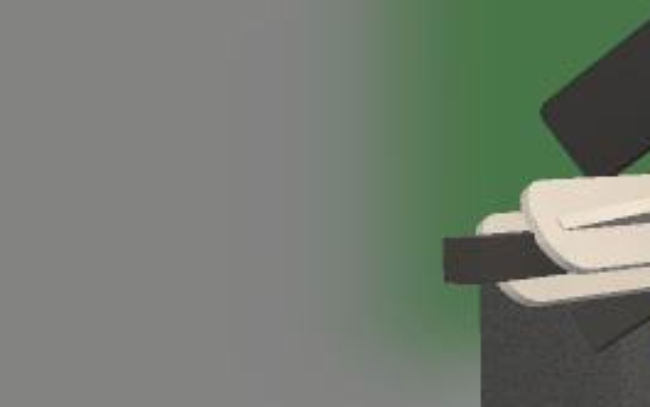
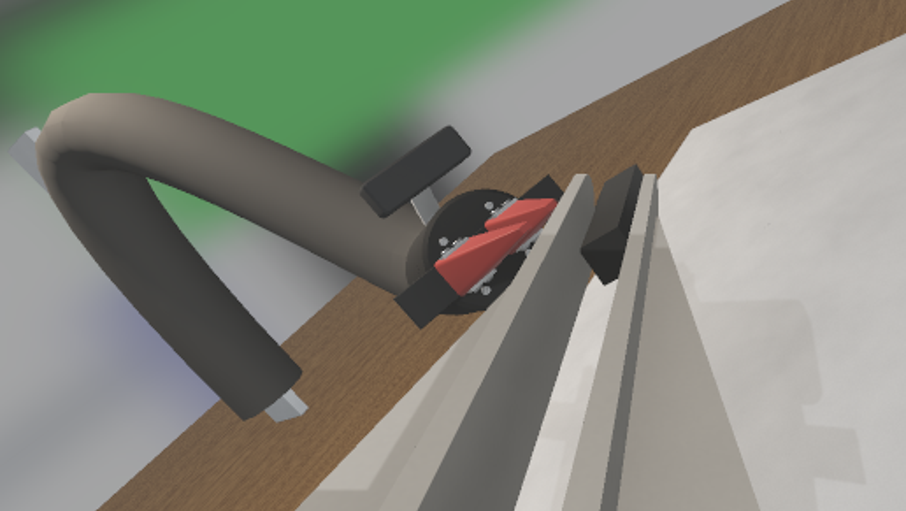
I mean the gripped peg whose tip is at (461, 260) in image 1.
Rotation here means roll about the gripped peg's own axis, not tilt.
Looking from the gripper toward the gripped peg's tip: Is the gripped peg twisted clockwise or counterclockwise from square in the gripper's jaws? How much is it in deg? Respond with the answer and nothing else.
31° counterclockwise
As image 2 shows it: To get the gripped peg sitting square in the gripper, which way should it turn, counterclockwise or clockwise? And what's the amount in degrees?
31° clockwise
